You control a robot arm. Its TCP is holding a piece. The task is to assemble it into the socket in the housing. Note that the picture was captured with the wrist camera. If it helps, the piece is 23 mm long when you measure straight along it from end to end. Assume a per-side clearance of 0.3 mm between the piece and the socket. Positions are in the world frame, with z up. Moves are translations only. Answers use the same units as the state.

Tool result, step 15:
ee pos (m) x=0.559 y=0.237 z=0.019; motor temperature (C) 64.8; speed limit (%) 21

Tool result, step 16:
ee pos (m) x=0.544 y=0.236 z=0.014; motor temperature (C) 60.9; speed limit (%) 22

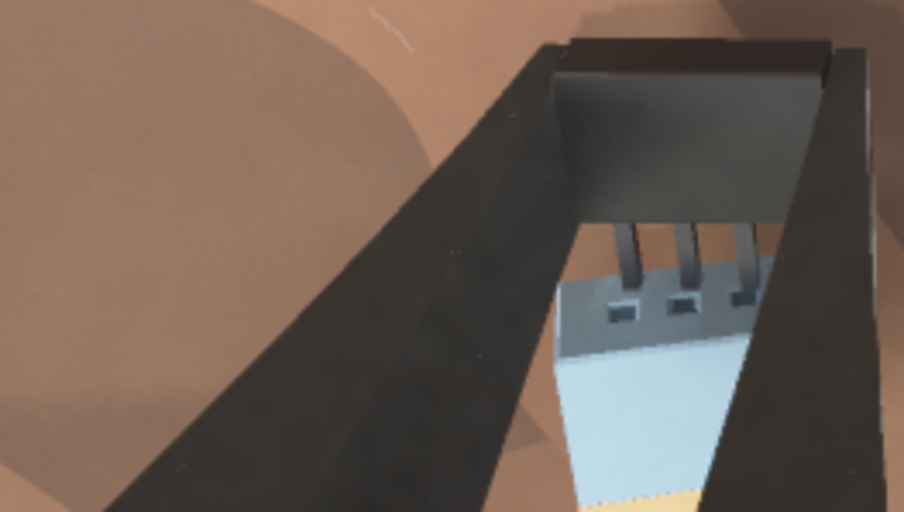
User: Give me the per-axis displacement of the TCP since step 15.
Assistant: x=-0.015 y=-0.001 z=-0.005
